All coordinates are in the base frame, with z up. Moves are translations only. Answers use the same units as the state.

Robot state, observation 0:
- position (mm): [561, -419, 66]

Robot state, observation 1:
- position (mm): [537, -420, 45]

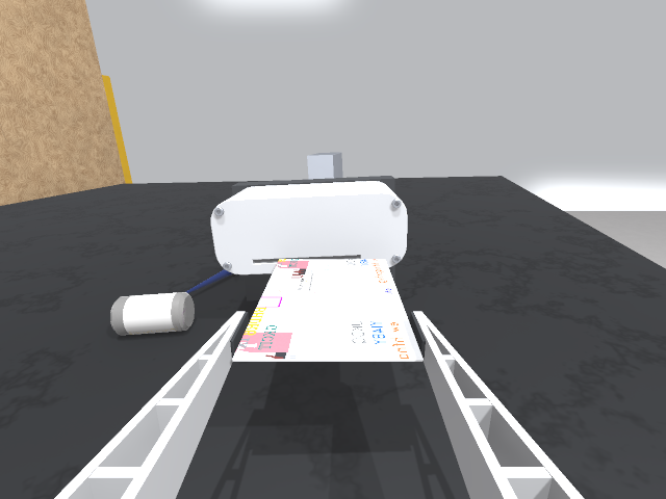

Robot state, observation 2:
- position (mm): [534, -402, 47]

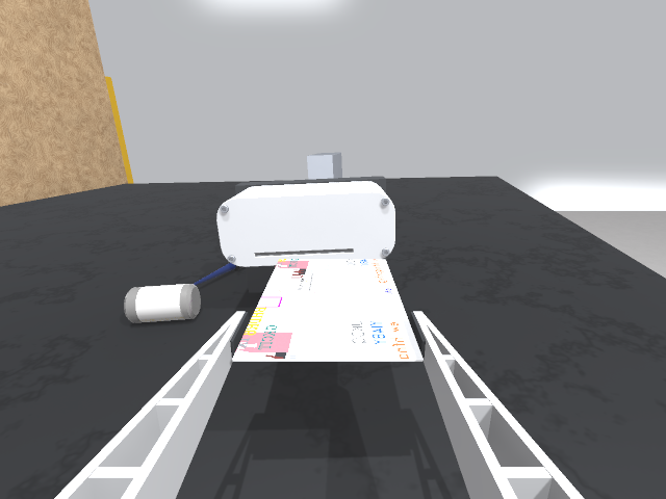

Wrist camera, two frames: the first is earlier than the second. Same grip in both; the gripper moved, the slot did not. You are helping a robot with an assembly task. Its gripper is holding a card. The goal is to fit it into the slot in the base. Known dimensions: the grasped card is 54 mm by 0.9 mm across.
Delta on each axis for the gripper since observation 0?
[-27, 17, -19]
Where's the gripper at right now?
[534, -402, 47]
